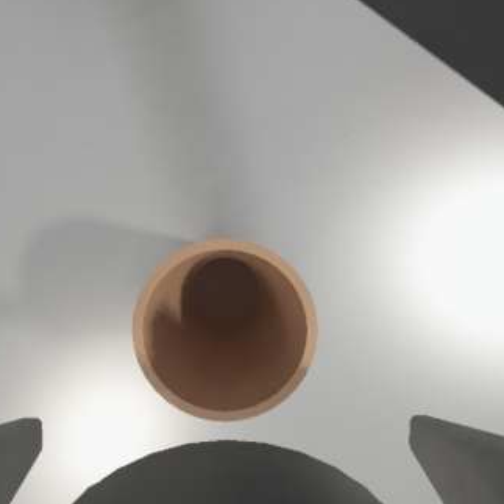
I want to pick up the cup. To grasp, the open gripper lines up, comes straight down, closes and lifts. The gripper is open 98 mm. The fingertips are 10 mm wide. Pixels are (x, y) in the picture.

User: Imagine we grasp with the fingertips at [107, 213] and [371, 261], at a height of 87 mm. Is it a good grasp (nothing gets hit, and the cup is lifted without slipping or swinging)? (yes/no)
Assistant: no
